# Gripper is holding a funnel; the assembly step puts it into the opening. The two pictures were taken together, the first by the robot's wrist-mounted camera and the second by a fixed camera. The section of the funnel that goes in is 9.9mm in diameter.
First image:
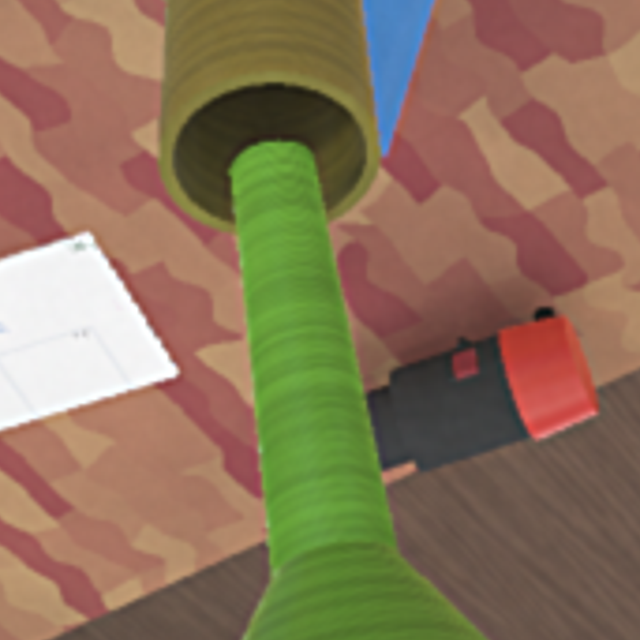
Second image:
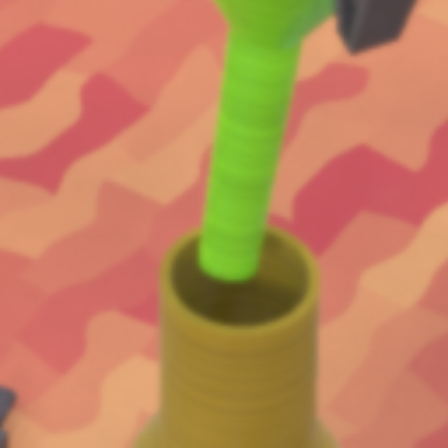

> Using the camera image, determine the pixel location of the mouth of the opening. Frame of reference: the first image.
[270, 157]
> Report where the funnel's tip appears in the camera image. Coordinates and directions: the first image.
[272, 167]
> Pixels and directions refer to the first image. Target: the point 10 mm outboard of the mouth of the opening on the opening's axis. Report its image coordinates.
[272, 235]
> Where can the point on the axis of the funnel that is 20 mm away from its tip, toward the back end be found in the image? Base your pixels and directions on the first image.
[303, 363]
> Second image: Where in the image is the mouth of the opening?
[239, 276]
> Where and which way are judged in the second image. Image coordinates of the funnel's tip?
[227, 262]
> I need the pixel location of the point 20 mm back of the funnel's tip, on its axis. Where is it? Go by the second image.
[248, 137]
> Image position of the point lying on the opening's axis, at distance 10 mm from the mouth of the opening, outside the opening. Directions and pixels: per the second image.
[240, 222]
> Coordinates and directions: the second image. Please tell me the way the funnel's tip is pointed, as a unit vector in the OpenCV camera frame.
[-0.09, 0.91, 0.41]
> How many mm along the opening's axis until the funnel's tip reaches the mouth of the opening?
3.1 mm
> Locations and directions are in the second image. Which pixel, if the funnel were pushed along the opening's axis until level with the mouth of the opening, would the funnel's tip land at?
[227, 278]
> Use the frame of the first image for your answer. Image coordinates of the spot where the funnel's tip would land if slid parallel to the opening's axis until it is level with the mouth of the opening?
[271, 144]
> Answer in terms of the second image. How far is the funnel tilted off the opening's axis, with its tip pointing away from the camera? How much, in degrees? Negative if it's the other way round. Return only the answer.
-9
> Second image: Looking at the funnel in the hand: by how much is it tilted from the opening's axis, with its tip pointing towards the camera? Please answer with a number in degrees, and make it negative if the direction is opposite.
9
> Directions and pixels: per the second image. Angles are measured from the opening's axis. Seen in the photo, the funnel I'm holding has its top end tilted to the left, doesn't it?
No
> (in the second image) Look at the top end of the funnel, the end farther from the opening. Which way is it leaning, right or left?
Right
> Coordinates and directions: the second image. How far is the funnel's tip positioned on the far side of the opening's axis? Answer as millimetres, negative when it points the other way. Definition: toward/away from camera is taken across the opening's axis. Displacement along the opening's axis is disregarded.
-0.5
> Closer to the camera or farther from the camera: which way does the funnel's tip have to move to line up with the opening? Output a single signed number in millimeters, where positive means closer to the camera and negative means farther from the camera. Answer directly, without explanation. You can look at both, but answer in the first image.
-1.7
